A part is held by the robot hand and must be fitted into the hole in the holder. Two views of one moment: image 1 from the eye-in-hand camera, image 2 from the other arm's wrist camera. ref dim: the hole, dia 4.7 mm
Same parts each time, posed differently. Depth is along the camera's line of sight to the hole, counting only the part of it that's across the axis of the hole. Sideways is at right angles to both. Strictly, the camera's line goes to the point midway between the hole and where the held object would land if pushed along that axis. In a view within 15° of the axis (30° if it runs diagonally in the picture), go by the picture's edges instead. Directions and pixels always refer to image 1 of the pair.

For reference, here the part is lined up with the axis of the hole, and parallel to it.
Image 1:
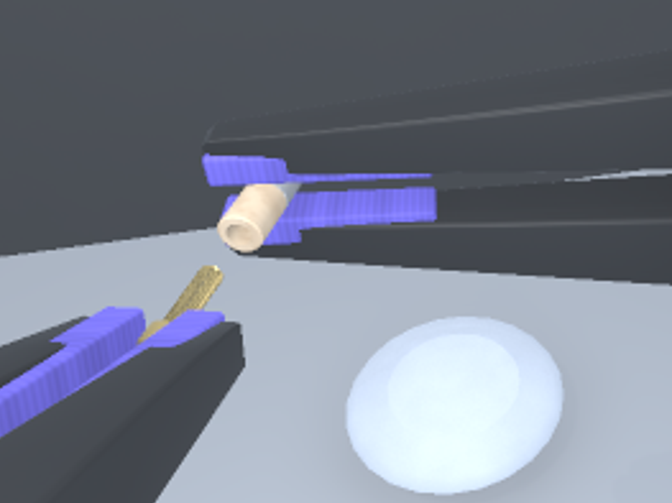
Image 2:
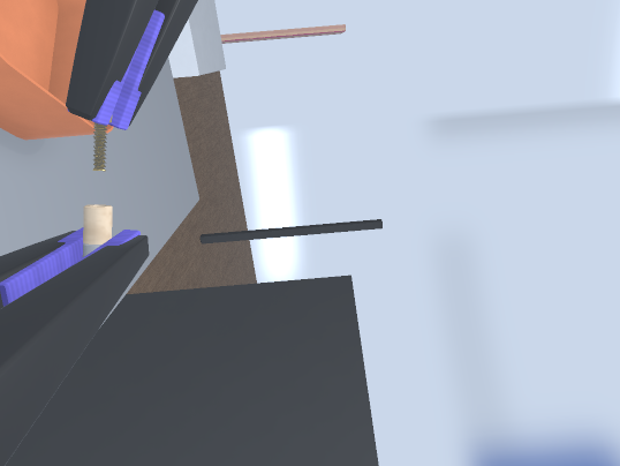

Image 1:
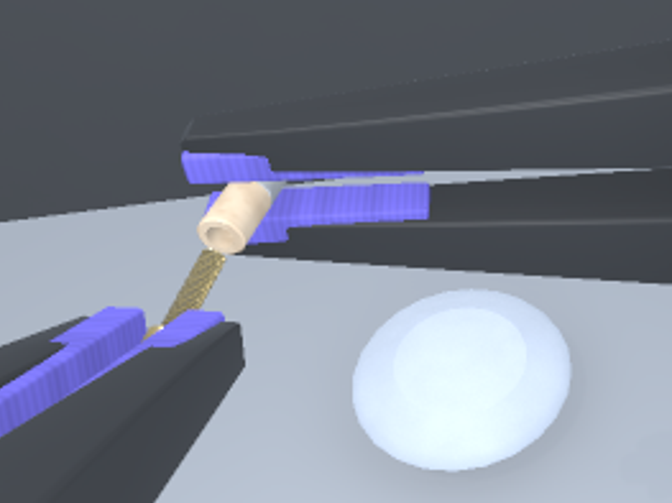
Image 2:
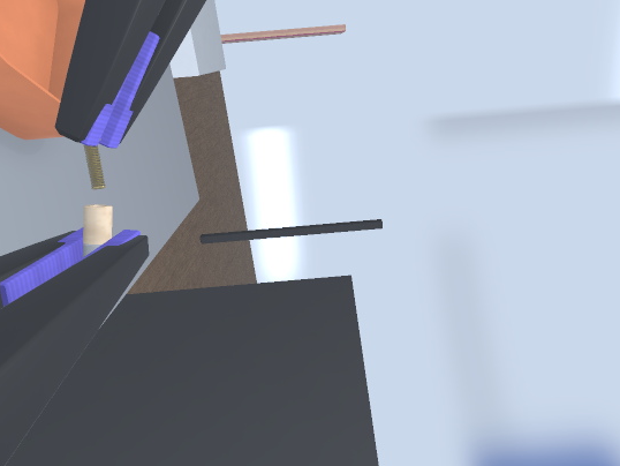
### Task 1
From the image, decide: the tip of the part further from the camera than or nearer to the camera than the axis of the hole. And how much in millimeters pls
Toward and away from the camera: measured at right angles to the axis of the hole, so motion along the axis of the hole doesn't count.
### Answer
nearer, 1.8 mm

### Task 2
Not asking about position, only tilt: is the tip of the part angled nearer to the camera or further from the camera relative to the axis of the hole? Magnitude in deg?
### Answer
nearer, 15°

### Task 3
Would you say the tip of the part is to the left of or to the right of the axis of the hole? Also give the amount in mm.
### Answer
right, 0.8 mm
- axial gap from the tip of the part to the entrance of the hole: 5.6 mm
